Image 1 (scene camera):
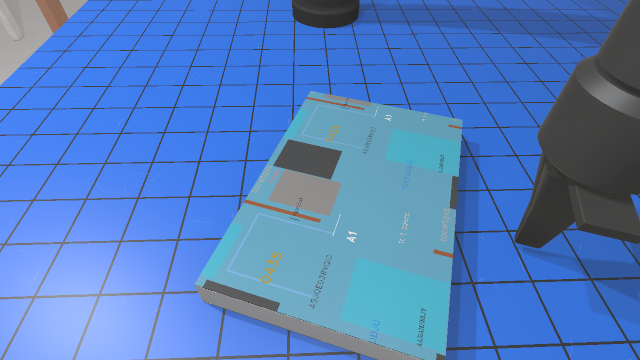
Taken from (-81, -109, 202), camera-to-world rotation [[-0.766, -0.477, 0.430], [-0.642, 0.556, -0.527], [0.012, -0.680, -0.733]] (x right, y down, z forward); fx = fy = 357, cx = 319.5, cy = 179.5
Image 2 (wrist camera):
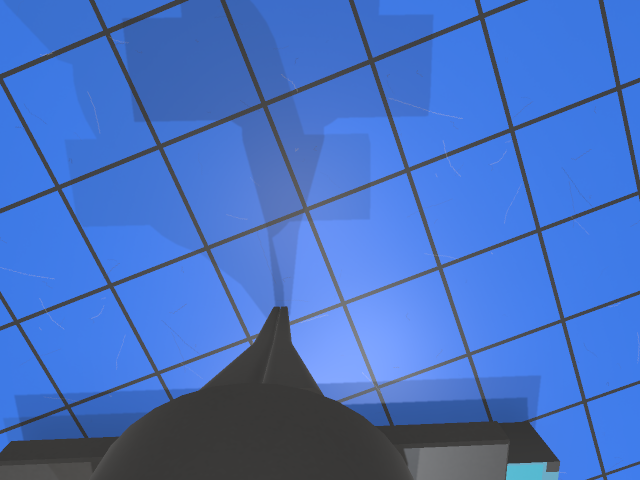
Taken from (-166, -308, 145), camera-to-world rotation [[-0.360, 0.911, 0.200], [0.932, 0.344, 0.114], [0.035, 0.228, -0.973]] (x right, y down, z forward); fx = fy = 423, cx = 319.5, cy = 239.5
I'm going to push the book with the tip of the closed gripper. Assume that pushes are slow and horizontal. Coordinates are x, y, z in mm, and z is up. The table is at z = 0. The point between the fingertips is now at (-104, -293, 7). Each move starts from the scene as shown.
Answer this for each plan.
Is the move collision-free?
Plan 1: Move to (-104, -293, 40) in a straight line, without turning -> Yes
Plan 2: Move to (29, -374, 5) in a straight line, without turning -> No
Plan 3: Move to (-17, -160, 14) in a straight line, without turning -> No
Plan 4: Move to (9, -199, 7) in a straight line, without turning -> No
